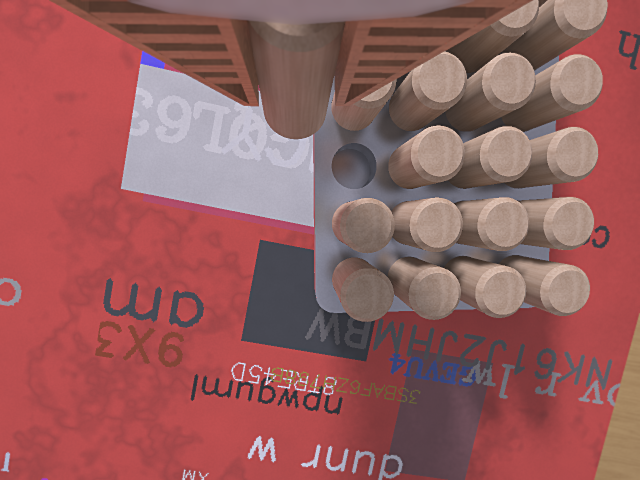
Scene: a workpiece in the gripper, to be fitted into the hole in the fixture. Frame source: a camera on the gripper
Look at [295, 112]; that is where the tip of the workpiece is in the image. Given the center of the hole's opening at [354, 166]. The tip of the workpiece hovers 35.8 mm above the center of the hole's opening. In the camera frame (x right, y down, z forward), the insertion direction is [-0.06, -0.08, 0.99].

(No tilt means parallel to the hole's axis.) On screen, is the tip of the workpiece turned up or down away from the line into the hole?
down
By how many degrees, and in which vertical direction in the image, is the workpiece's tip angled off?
10.9° down
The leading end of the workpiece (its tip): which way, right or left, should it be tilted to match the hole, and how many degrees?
Right, 1.5°
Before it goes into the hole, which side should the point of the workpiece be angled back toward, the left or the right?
It should be angled back toward the right.
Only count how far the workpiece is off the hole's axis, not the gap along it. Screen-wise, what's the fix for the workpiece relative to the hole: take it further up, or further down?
Take it further down on the screen.
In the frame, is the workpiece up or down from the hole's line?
It's up from the line in the frame.
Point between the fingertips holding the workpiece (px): [296, 74]
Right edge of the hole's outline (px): [376, 166]
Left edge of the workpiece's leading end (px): [269, 111]
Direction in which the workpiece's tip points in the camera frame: [-0.09, 0.11, 0.99]
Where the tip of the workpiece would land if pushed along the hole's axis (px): [296, 138]
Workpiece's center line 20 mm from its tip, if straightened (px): [293, 87]
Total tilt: 11.0 degrees
